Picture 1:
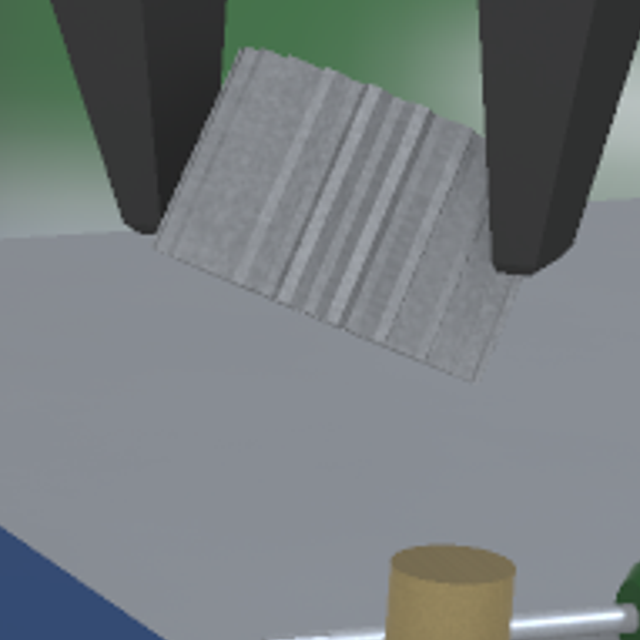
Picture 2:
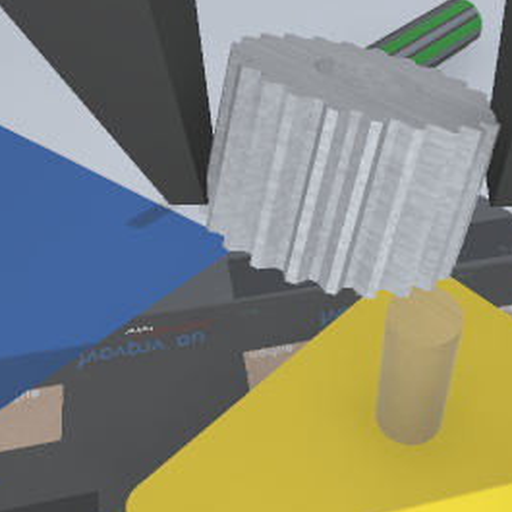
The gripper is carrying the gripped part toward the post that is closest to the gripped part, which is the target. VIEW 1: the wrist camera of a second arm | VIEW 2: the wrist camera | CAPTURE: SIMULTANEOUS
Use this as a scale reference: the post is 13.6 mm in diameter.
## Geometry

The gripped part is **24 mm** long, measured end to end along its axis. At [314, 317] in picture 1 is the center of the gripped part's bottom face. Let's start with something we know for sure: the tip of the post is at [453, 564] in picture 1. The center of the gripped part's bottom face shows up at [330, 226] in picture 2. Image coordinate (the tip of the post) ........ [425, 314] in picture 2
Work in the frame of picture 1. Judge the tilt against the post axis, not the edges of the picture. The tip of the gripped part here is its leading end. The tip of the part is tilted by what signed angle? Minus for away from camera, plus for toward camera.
+12°
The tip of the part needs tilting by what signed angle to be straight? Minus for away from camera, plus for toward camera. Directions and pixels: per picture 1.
-12°
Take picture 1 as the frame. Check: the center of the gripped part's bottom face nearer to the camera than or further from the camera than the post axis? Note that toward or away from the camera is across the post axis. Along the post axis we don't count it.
further
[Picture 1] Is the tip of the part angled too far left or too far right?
Too far left
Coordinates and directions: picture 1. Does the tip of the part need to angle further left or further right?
Further right
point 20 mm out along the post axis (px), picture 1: [468, 380]
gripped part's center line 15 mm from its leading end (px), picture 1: [369, 190]
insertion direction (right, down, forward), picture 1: [-0.08, 1.00, -0.01]
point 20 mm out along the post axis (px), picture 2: [438, 235]
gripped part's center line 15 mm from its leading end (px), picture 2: [354, 134]
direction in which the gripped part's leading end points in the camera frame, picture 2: [-0.24, 0.90, 0.37]
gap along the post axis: 0.0250 m
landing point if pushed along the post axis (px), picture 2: [326, 328]
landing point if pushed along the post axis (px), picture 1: [296, 543]
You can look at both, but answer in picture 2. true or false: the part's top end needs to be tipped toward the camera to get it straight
true
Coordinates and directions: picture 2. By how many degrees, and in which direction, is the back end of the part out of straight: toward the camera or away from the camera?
20°, away from the camera
